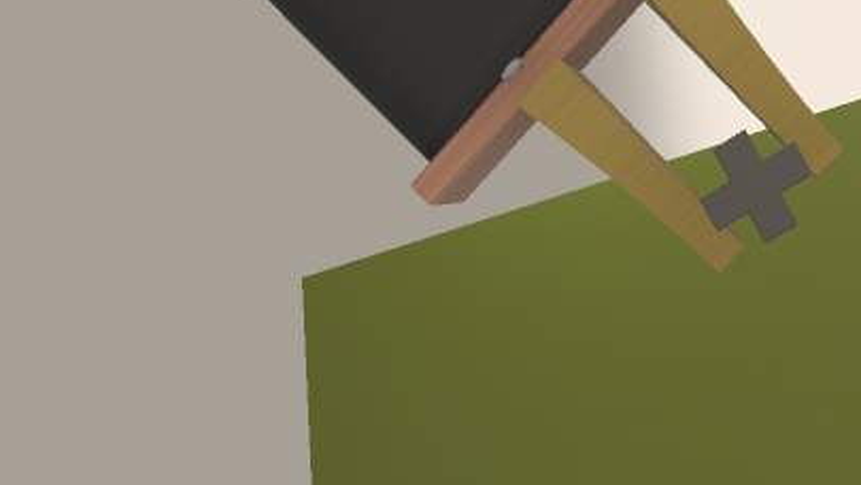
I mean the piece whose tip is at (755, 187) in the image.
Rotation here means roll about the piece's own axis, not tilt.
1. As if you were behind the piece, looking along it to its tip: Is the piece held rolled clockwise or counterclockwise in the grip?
counterclockwise
